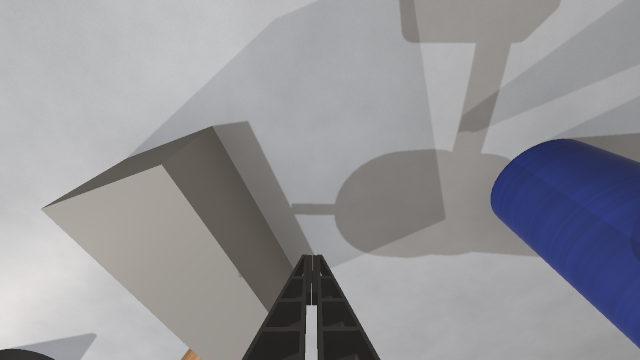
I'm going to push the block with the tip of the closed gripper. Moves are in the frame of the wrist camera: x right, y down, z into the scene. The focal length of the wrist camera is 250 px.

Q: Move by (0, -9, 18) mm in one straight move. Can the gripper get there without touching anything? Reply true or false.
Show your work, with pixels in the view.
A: Path of the gripper's tip: (312, 261) to (312, 236)
Height above the table: 50 mm to 30 mm
Nothing is in the way.
Answer: true
